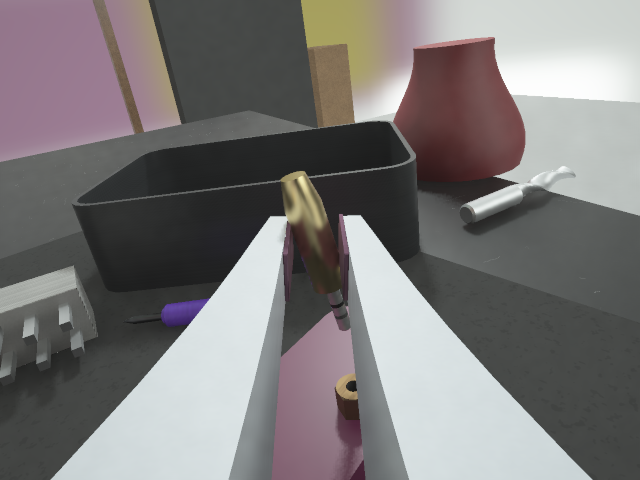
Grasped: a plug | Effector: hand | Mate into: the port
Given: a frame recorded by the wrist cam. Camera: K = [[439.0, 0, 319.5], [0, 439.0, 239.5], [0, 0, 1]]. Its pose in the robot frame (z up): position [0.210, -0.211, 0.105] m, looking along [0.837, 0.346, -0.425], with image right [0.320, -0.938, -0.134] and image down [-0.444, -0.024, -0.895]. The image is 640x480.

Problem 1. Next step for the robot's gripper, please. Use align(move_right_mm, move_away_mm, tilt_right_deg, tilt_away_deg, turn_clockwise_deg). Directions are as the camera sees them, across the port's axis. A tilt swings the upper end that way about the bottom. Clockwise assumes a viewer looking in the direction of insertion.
align(0.1, -8.7, 10, 0, 0)

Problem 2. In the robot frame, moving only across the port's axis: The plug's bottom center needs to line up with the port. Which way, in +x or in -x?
-x

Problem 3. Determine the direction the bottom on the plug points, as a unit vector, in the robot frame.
[0.05, -0.16, -0.99]

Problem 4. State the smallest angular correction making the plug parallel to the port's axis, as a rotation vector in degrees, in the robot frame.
[9, 3, 0]

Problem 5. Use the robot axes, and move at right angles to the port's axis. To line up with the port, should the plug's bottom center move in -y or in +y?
-y
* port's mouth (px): [353, 386]
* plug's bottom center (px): [345, 327]
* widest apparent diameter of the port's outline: 16 px
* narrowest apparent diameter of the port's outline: 11 px
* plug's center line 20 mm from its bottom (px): [323, 262]
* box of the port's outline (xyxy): [346, 380, 361, 391]
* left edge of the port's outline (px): [346, 387]
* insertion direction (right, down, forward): [0.13, 0.90, 0.42]
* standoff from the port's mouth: 12 mm
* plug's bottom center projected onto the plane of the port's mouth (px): [350, 362]
